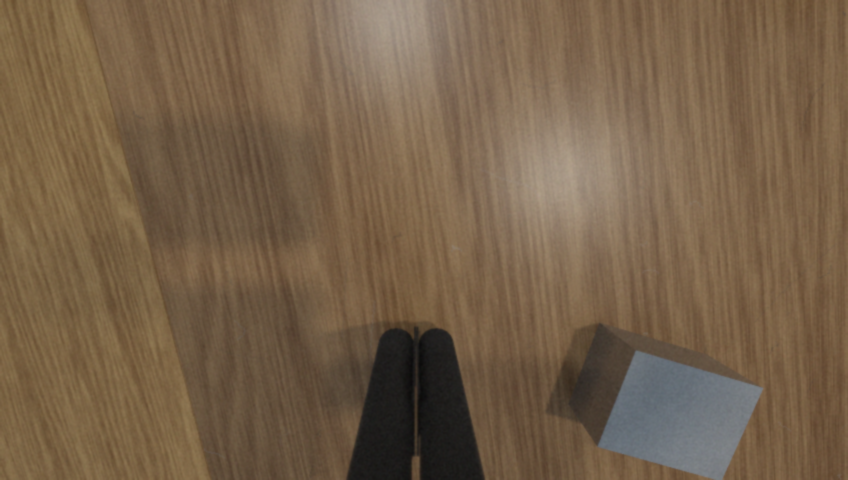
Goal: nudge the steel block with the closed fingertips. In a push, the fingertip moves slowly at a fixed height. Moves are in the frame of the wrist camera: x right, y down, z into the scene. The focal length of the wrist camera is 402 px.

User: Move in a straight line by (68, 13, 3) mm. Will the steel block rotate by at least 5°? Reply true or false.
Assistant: false

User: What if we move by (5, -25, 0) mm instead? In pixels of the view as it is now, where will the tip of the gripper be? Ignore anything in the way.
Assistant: (430, 274)
